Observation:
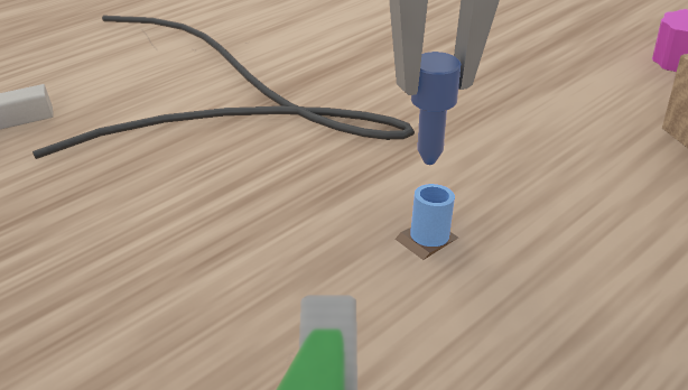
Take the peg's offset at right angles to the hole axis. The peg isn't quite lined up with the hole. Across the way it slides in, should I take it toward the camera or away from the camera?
toward

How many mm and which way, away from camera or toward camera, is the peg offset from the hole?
4.2 mm away from the camera.

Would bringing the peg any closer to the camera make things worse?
No

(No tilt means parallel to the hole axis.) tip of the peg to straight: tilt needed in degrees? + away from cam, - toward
-5.7°

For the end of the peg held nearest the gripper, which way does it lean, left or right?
left

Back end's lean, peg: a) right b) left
b

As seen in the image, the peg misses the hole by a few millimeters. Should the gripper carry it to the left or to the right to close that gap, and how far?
To the right, 3.1 mm
